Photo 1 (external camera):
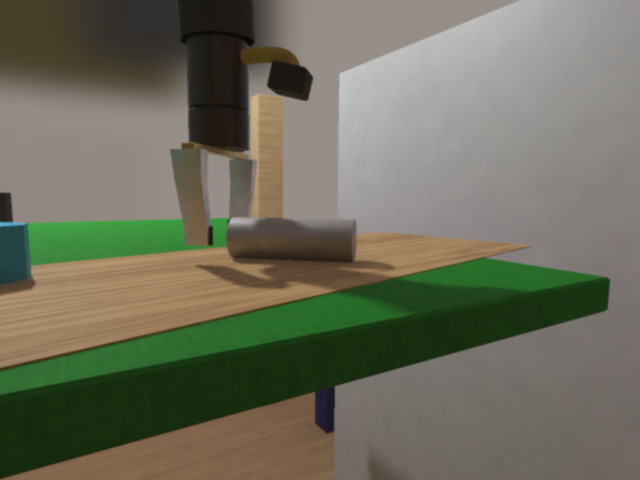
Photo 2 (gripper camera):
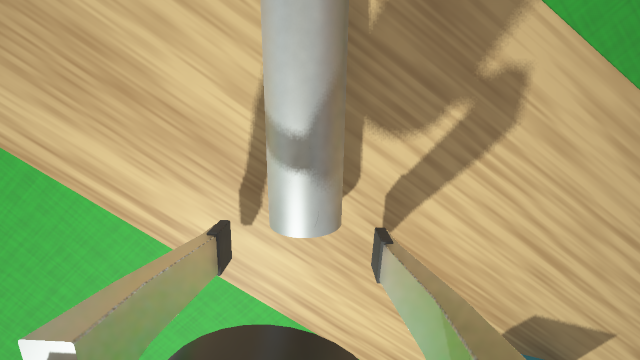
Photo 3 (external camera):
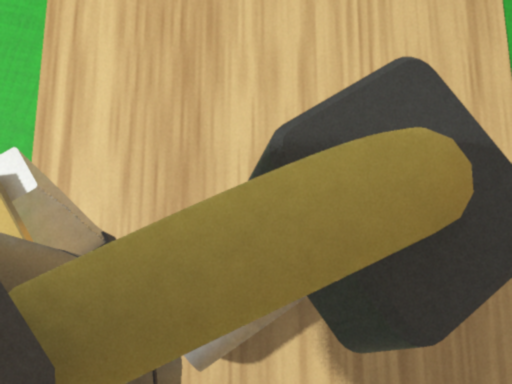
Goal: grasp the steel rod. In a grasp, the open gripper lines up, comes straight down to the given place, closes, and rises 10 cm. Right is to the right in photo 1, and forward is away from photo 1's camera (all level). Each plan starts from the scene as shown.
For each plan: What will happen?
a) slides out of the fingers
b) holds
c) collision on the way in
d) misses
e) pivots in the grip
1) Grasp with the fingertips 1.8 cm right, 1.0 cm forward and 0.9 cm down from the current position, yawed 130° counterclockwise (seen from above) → a
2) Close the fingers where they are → d
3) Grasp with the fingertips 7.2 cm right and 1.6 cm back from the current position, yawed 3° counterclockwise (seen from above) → b
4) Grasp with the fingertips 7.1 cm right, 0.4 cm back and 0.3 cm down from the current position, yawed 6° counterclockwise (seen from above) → b
